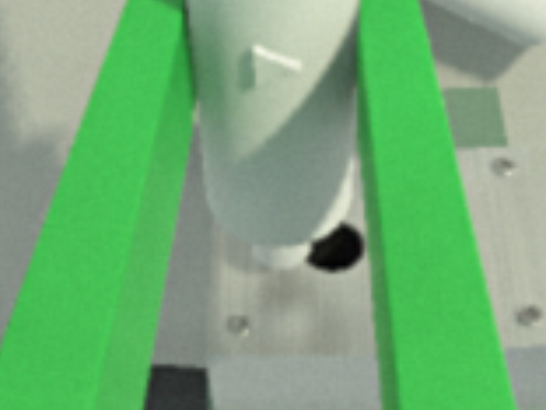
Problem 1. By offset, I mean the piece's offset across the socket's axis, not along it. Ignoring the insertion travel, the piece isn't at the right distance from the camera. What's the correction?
Move it farther from the camera.
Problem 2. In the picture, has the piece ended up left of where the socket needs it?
Yes
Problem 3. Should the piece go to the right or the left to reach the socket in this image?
The right
